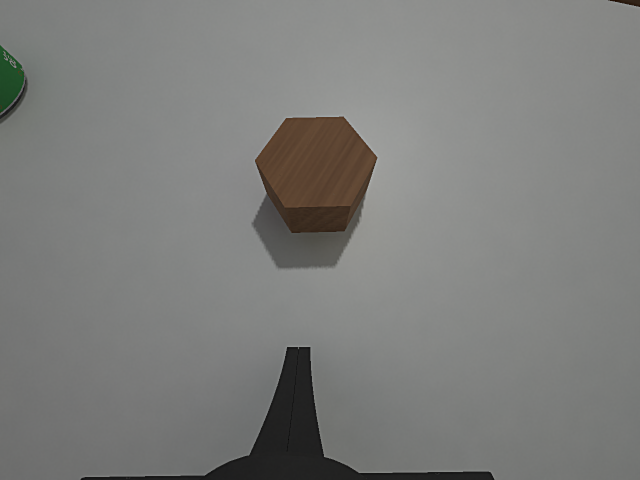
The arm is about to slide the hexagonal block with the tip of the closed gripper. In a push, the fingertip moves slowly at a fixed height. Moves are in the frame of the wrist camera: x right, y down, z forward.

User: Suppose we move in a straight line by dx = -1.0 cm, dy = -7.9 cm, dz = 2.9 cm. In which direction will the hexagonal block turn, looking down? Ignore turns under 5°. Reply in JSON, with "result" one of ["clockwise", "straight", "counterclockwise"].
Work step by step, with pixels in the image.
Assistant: The push goes from (299, 355) to (286, 207).
In the image, it goes mostly up.
The center of mass is at (316, 177). Projected to the push's height, it's at (316, 182).
The push's line passes left of the center of mass.
Pushing up, left of the center of mass, turns it clockwise.
Answer: {"result": "clockwise"}
